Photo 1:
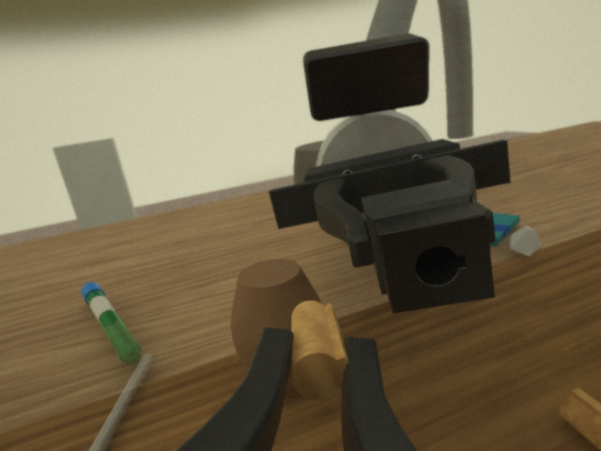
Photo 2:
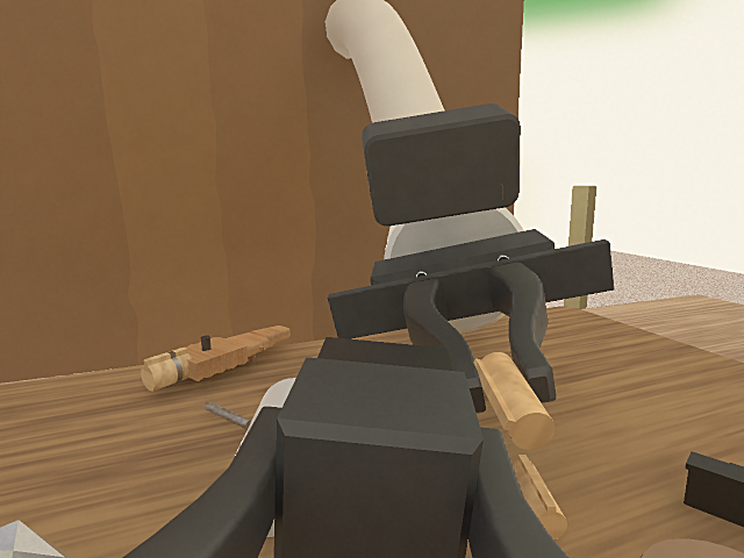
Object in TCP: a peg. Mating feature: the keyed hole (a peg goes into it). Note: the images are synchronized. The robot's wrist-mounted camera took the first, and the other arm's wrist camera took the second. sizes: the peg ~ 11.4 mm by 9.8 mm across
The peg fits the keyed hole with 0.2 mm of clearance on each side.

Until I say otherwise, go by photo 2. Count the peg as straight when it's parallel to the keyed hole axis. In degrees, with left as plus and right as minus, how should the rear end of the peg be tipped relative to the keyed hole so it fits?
-6°

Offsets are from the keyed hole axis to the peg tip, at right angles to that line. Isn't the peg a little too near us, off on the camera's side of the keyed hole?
No

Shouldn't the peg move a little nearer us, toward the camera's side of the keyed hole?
Yes

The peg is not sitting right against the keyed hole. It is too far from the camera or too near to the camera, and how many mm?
Too far from the camera, by 17 mm.

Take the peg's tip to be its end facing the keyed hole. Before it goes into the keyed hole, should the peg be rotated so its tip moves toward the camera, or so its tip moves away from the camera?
It should be rotated so its tip moves toward the camera.

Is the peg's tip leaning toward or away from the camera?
It's leaning away from the camera.

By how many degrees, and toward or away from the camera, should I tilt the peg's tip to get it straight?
7 degrees, toward the camera.

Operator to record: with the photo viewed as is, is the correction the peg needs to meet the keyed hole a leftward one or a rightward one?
Leftward

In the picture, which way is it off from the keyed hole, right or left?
right
